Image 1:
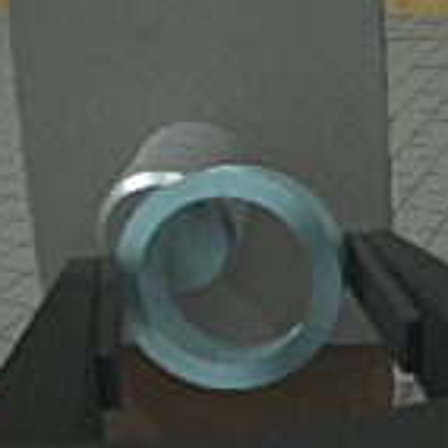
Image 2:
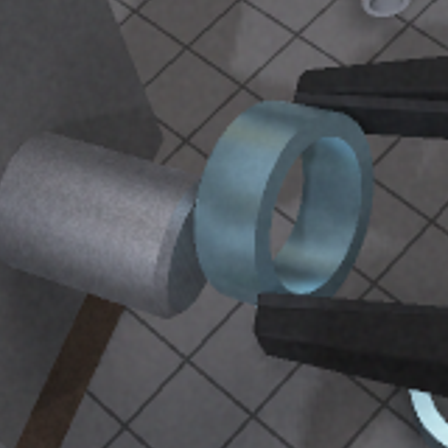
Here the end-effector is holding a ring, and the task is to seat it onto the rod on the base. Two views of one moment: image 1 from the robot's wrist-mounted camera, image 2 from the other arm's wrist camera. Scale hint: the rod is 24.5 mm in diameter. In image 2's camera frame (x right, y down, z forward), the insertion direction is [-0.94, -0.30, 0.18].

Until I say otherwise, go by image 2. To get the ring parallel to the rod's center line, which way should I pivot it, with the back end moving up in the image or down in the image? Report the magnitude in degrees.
Down, 1°
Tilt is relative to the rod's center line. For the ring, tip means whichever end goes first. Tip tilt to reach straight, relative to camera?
17° toward the camera.
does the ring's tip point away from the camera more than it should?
yes
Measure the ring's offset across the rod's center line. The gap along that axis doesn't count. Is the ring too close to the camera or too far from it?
Too far
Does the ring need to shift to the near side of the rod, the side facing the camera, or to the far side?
near
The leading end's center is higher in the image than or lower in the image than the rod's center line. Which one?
Higher
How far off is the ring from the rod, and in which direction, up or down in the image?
11.3 mm up
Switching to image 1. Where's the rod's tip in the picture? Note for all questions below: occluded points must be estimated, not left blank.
(164, 241)
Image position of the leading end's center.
(241, 268)
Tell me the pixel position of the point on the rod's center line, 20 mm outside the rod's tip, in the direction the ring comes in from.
(138, 293)
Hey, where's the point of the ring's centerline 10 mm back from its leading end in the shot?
(227, 279)
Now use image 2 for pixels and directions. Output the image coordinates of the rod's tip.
(196, 251)
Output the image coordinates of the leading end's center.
(258, 200)
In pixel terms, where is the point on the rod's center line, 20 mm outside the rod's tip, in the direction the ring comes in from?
(308, 287)
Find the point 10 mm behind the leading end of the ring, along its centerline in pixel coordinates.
(306, 212)
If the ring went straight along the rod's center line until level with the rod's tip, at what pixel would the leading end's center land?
(231, 192)
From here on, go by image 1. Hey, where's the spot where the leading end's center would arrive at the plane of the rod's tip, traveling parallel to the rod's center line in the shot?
(244, 255)
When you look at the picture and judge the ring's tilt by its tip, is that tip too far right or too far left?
The tip is too far right.
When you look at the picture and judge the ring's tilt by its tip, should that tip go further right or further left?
The tip should go further left.
